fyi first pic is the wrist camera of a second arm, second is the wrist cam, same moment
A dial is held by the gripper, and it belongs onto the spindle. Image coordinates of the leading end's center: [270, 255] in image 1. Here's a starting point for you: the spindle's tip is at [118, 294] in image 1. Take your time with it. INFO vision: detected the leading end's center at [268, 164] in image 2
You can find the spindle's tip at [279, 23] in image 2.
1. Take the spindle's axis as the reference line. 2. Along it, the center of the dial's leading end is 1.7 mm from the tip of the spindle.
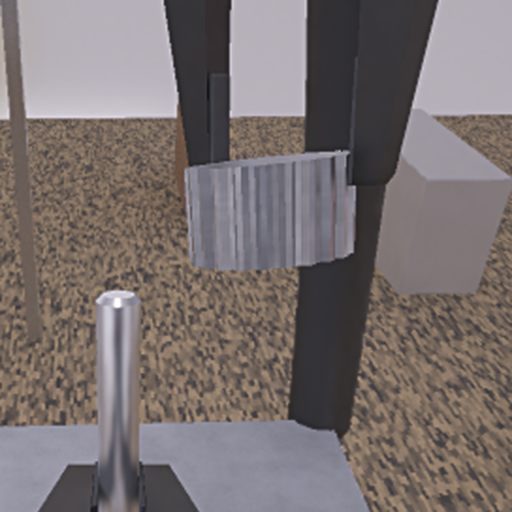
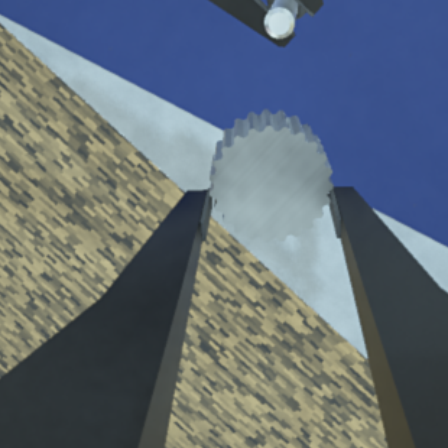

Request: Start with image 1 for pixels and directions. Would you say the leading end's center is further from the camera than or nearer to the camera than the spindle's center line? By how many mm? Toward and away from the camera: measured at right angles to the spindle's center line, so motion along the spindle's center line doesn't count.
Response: 24.0 mm further
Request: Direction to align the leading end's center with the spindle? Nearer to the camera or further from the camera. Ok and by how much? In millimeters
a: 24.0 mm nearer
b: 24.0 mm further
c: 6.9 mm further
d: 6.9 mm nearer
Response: a
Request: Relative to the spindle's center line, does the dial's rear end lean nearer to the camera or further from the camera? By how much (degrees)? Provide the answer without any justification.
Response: 2° further
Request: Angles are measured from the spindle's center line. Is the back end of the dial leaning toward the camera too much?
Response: No
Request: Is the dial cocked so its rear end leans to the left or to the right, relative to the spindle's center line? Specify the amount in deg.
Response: 6° left
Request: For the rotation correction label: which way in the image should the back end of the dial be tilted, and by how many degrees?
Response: Right, 6°
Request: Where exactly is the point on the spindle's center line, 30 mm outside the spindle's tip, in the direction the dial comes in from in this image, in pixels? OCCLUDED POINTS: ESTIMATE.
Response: [118, 74]
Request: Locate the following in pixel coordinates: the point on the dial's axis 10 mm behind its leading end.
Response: [269, 196]
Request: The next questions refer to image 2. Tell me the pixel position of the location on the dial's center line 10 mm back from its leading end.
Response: [270, 178]
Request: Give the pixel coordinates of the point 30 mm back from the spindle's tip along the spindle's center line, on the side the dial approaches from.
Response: [271, 45]
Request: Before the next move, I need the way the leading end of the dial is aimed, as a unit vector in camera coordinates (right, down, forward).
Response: [-0.07, -0.38, 0.92]
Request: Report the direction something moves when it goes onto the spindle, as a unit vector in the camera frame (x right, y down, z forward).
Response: [0.04, -0.41, 0.91]
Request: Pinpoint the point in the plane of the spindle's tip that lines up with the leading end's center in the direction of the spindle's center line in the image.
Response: [269, 162]
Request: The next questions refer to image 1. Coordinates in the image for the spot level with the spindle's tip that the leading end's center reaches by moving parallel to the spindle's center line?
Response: [269, 265]
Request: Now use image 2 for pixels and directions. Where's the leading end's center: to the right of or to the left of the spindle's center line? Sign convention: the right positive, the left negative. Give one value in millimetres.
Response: -2.8
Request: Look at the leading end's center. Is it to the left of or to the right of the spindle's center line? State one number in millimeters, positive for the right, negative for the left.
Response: -2.8
